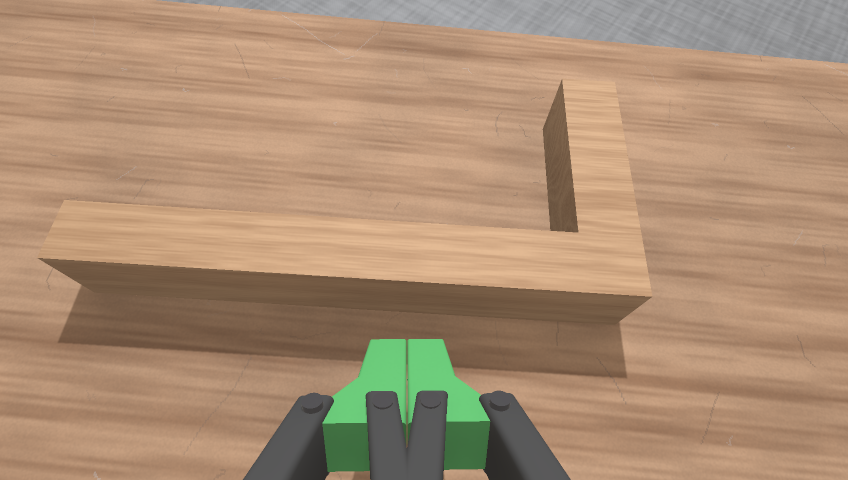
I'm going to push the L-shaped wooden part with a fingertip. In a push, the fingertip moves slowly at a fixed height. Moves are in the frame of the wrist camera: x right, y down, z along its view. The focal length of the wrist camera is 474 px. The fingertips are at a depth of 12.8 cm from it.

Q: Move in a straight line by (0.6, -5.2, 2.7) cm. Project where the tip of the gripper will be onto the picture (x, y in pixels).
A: (427, 181)

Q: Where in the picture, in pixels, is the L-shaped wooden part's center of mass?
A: (421, 239)

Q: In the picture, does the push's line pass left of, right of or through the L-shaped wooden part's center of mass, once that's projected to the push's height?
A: Through it

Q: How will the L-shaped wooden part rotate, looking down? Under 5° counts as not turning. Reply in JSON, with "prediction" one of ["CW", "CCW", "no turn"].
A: {"prediction": "no turn"}
